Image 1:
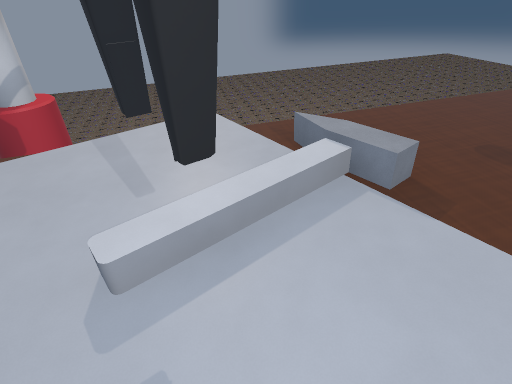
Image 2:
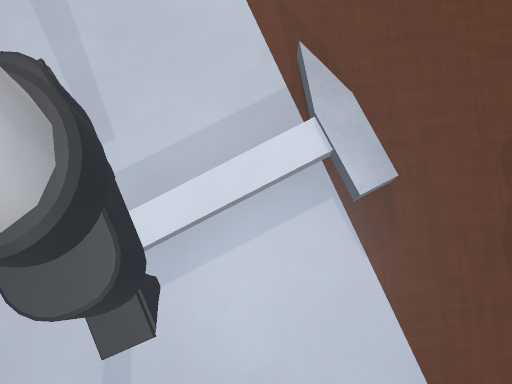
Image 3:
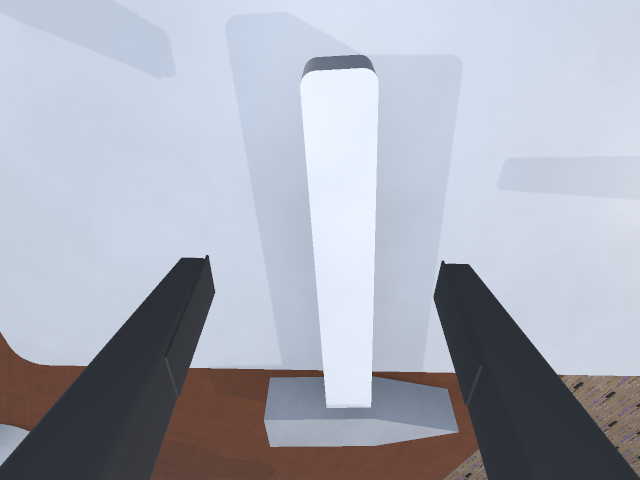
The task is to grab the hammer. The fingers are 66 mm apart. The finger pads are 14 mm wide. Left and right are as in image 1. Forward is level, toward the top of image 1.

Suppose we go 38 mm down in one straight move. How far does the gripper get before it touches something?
All the way
